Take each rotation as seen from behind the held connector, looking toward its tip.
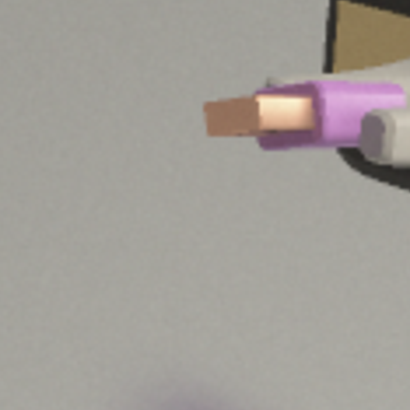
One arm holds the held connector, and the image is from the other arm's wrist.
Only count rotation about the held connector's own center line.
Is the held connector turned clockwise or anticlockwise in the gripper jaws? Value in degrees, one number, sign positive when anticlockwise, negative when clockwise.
-16.1
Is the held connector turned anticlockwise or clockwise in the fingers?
clockwise
